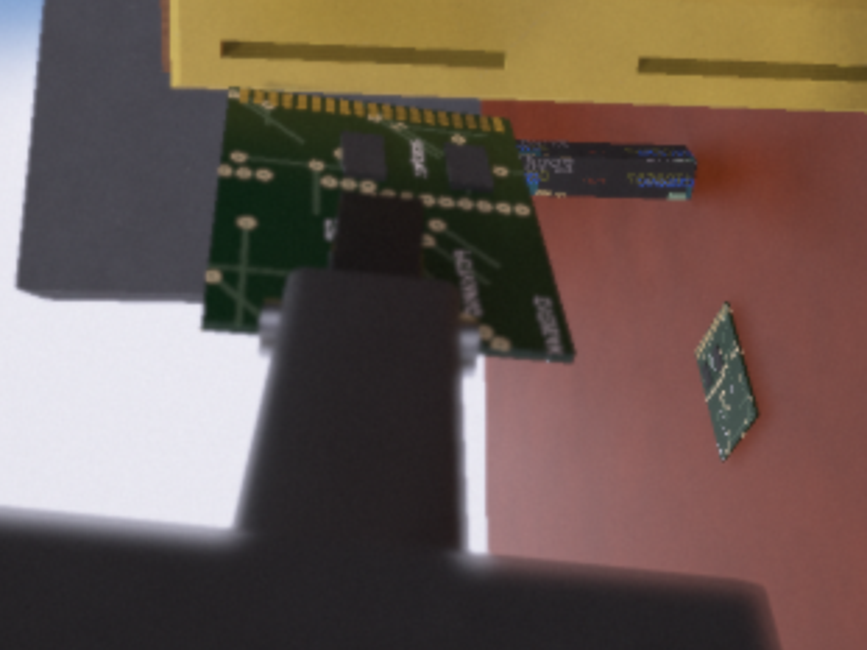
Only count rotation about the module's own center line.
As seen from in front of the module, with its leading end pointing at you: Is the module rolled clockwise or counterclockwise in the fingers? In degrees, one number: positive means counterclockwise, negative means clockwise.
5.3
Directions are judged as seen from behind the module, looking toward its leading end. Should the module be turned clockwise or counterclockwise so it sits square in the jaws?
Counterclockwise
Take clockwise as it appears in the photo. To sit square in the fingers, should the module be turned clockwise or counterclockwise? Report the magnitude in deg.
5.3° counterclockwise
